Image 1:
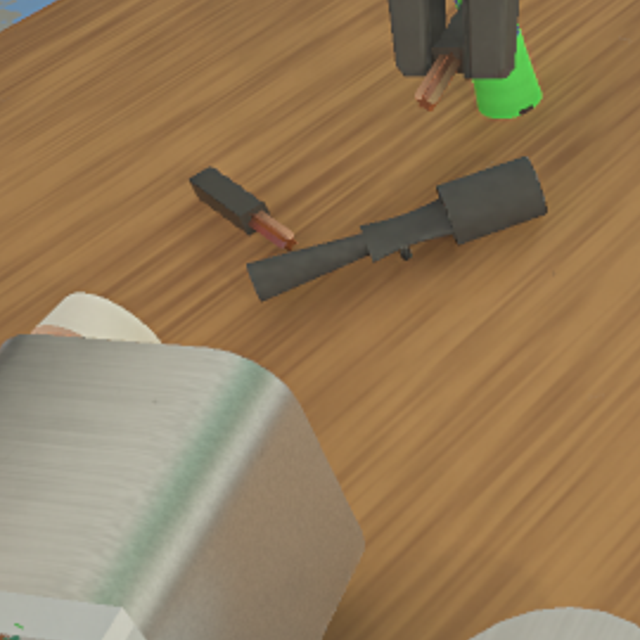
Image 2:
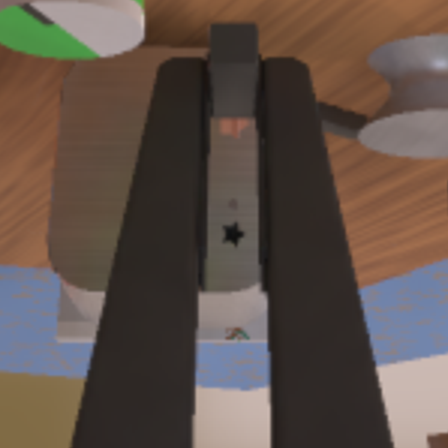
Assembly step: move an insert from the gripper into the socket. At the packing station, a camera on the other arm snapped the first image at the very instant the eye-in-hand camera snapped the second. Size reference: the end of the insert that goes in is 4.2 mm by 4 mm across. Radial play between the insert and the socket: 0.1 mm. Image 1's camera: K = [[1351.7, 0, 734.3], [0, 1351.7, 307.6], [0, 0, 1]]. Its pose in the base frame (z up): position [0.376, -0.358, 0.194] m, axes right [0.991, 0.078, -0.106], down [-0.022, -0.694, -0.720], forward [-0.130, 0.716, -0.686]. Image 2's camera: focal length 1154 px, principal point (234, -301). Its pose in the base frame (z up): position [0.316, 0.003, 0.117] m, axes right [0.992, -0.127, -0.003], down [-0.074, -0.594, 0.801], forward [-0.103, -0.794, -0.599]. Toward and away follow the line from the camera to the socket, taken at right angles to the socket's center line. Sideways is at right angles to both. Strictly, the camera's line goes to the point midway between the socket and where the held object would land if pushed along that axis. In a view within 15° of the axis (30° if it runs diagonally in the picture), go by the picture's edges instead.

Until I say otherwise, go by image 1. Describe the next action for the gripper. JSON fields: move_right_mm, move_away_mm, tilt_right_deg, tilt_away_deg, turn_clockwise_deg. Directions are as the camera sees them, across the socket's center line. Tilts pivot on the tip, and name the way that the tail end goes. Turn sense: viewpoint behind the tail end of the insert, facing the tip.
{"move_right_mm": 0.0, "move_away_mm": 0.0, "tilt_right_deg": 0, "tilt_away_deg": 0, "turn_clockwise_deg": 0}
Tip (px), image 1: (424, 103)
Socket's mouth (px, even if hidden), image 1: (239, 400)
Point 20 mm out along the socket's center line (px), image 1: (301, 300)
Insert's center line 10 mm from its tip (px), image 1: (444, 70)
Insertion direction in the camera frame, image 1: [-0.21, 0.69, -0.69]
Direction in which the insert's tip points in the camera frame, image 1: [-0.21, 0.69, -0.69]
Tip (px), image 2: (233, 127)
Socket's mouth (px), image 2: (233, 234)
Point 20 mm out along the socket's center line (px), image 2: (233, 209)
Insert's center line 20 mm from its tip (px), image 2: (233, 82)
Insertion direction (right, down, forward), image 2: [0.00, 0.60, 0.80]
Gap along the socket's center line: 7.0 cm
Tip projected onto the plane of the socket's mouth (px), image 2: (233, 234)
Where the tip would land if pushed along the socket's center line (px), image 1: (239, 400)
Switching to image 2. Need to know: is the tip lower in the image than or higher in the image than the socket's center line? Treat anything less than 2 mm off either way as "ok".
ok
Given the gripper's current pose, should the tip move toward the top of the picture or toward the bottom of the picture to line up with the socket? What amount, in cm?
0.0 cm
